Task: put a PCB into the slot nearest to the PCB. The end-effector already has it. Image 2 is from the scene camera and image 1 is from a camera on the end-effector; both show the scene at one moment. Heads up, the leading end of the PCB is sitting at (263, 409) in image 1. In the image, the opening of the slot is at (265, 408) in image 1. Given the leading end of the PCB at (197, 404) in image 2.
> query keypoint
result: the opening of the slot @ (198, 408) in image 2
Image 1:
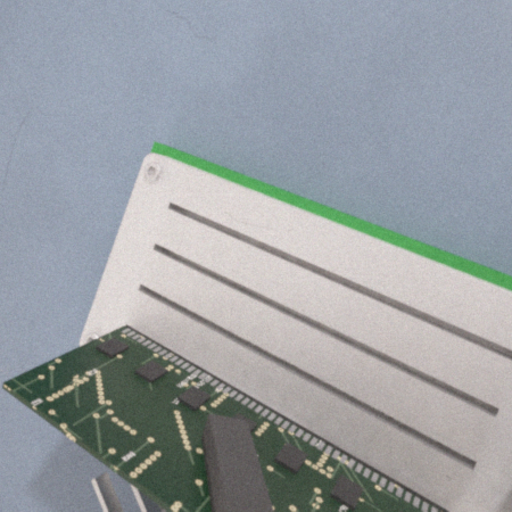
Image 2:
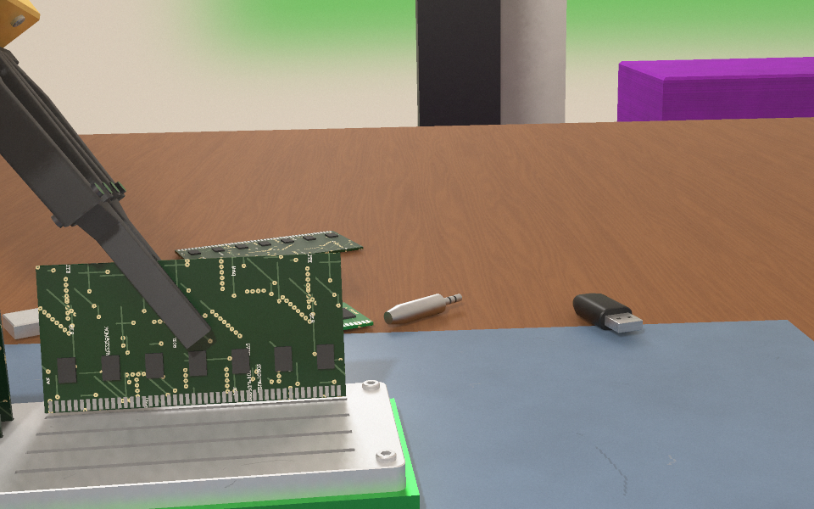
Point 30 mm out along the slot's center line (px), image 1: (221, 443)
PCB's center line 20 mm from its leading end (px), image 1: (231, 443)
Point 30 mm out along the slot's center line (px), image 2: (191, 322)
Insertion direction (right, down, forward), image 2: [0.02, 0.97, 0.25]
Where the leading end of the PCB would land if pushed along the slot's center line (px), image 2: (198, 408)
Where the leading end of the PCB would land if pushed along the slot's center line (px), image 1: (265, 408)
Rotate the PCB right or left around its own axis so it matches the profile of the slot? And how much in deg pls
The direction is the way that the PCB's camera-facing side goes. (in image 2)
0 deg
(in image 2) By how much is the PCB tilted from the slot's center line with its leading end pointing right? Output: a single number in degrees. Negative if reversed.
-1
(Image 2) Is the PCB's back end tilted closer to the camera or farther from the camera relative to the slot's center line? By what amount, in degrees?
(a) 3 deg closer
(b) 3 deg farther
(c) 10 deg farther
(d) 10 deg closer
c
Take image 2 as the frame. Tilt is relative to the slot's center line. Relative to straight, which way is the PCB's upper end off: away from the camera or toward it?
Its upper end is off away from the camera.
